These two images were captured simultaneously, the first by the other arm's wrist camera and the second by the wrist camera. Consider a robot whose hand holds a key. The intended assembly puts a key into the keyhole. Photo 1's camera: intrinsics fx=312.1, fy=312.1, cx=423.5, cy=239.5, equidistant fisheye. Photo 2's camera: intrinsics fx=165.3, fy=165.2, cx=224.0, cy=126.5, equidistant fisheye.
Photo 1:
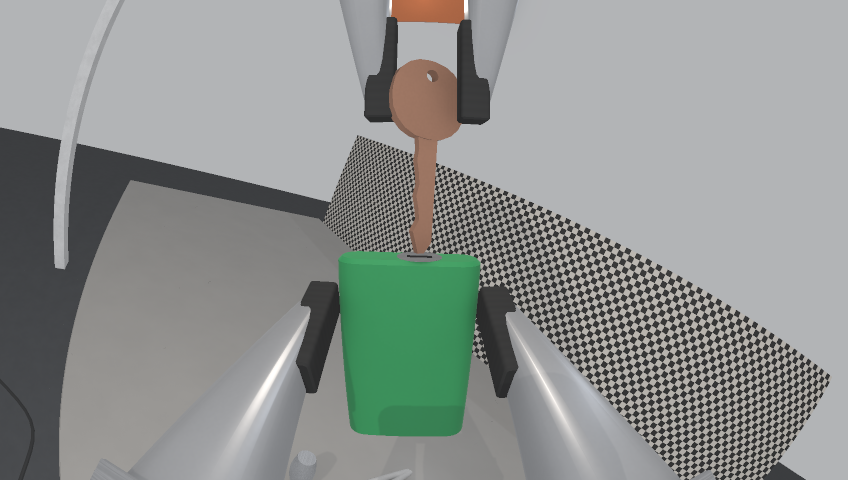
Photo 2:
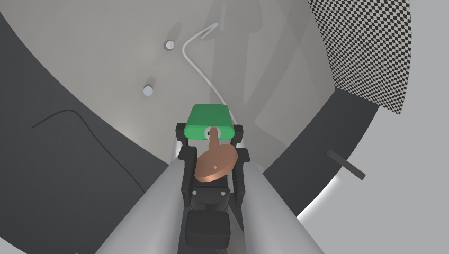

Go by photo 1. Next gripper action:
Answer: Swing the key's tail end 3° closer to the camera, pivoting on its tip. Roll it 29° clockwise, as seen from its tail end. Shift the key 3.6 mm closer to the camera. Then slide it straight in.
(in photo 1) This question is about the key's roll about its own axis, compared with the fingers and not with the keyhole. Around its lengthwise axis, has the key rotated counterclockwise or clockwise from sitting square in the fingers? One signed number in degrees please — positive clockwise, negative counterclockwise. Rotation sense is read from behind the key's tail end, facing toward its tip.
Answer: -29
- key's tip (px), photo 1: (418, 252)
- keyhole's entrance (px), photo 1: (419, 256)
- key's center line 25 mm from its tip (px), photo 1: (423, 166)
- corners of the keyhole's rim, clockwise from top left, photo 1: (407, 255), (431, 255), (432, 258), (406, 257)
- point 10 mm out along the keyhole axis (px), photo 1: (420, 220)
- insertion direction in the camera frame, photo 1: [-0.04, 0.98, 0.17]
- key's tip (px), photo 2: (212, 129)
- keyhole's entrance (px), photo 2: (212, 133)
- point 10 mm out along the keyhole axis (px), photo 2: (212, 139)
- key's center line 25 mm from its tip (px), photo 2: (213, 144)
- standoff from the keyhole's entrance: 0.2 mm
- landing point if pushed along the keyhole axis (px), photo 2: (212, 129)
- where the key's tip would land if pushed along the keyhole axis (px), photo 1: (418, 253)
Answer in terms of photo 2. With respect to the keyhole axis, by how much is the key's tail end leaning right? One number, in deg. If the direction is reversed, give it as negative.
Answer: 2
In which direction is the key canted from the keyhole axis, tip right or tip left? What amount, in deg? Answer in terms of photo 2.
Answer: 2° left
